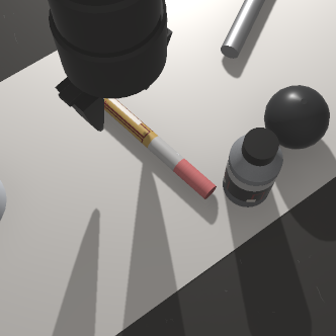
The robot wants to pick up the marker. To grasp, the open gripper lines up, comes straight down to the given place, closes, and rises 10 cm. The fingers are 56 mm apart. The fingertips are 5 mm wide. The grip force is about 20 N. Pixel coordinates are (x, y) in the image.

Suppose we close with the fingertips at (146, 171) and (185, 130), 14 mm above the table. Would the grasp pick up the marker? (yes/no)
no
